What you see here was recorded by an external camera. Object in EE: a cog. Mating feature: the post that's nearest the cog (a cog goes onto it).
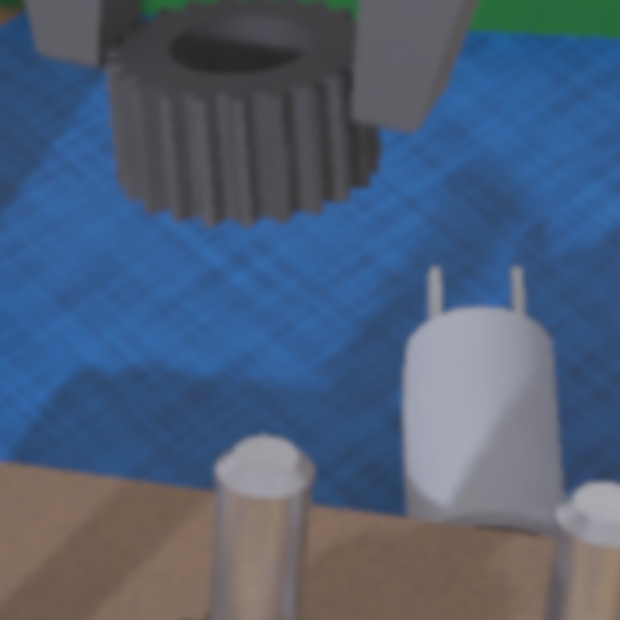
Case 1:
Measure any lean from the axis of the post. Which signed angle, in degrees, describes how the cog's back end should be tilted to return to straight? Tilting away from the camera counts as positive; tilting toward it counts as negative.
-2°
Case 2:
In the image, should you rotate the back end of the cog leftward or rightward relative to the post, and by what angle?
Rightward, 7°
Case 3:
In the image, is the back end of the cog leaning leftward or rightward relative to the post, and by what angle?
Leftward, 7°
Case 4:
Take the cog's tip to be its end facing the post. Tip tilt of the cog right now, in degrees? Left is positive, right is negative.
-7°
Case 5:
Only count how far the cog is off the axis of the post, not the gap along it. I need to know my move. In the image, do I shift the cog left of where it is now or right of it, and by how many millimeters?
Right of it, 3.5 mm
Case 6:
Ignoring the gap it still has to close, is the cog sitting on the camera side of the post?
Yes
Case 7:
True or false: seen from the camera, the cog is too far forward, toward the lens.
True
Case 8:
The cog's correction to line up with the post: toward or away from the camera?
Away
